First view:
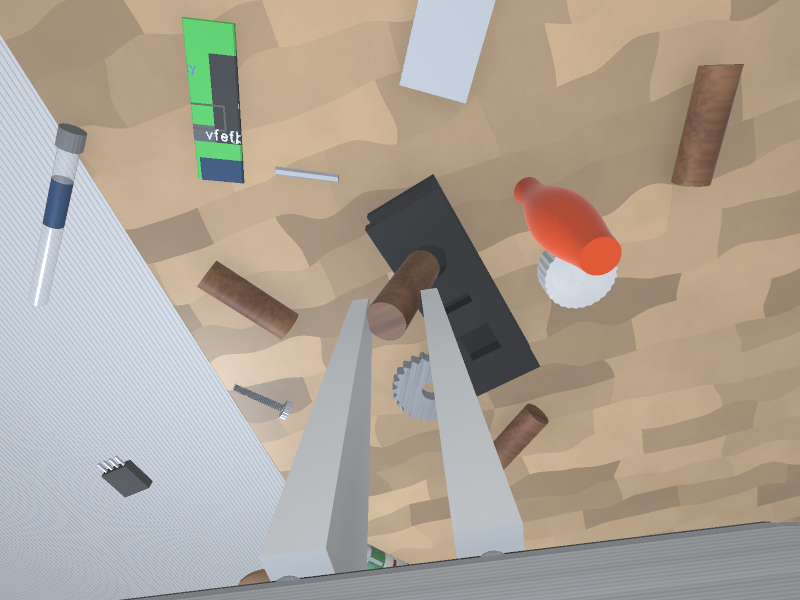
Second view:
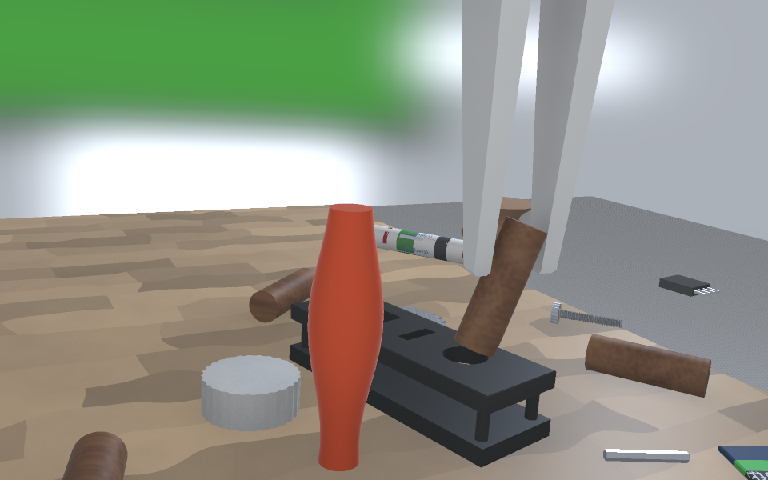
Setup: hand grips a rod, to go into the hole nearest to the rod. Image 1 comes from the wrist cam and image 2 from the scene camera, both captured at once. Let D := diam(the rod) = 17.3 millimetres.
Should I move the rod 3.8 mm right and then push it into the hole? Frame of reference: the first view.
Not yet. Swing the rod's tail end 19.8° right, pivoting on its tip. Then make that move, and guide it straight in.
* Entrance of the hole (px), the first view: (429, 262)
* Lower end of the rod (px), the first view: (422, 266)
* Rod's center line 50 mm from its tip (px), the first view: (387, 318)
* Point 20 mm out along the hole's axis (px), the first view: (432, 279)
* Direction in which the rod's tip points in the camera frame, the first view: [0.31, -0.47, 0.82]
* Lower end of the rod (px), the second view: (474, 346)
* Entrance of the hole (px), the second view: (465, 355)
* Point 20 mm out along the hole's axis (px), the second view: (469, 306)
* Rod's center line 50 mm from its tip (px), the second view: (524, 230)
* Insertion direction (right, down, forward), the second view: [-0.06, 0.97, 0.22]
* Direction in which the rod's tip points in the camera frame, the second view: [-0.38, 0.92, 0.10]
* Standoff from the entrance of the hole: 3.1 mm
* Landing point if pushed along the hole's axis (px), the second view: (473, 354)
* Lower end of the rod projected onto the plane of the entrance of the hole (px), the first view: (421, 264)

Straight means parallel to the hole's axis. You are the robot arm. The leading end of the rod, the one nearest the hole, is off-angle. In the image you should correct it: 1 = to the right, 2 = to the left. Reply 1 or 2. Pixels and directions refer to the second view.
1

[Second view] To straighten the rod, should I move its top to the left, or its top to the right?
Top to the left
